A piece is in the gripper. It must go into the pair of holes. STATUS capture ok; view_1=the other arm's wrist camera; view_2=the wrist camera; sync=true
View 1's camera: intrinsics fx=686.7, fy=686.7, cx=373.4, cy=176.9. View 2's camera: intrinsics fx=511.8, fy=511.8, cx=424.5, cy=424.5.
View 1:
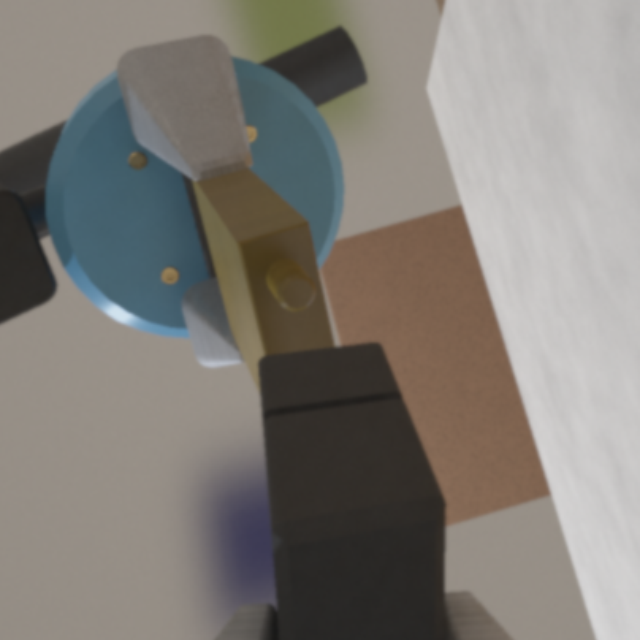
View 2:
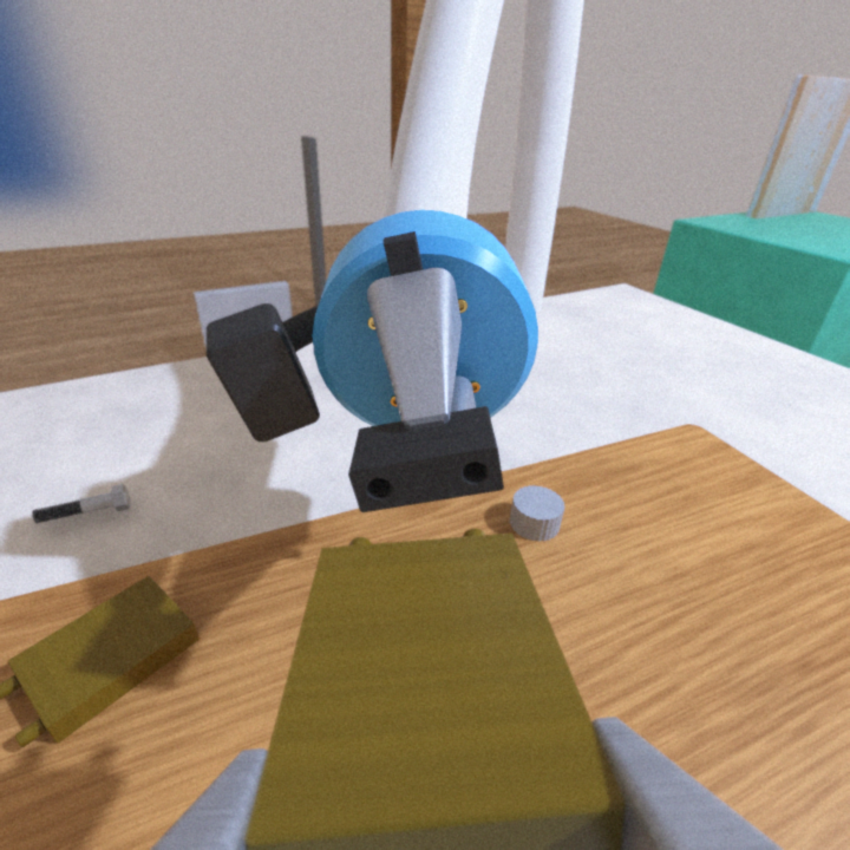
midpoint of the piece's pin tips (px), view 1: [316, 373]
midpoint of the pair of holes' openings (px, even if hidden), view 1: [327, 496]
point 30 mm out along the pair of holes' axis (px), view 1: [301, 356]
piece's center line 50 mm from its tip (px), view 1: [247, 265]
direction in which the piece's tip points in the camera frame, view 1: [0.37, 0.19, -0.91]
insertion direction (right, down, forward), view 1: [0.20, 0.29, -0.94]
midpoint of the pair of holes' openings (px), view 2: [426, 481]
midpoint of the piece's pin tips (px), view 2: [417, 542]
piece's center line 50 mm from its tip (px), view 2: [431, 742]
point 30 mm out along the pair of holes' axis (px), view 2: [427, 564]
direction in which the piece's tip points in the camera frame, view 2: [-0.05, -0.30, 0.95]
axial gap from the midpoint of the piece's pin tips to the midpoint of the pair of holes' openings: 21.1 mm
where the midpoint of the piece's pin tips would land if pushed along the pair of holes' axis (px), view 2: [418, 486]
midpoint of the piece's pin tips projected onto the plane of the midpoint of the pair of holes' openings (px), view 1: [339, 477]
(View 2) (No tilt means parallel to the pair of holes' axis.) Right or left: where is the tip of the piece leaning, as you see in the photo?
left
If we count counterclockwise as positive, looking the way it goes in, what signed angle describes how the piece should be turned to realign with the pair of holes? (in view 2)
8°
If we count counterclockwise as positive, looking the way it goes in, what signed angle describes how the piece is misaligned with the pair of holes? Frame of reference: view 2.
-8°
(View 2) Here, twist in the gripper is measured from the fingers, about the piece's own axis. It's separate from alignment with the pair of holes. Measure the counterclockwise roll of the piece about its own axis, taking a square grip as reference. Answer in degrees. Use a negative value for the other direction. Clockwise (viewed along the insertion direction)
0
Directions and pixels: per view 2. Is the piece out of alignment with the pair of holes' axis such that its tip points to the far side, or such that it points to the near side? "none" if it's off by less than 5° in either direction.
far side
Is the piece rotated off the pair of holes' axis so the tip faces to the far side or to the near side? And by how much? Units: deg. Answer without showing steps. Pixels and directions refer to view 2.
far side, 11°
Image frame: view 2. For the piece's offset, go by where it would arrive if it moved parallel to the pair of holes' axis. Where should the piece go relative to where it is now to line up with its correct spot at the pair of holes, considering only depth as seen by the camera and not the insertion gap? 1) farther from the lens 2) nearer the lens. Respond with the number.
2
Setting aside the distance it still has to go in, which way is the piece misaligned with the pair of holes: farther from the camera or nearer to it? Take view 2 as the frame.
Farther
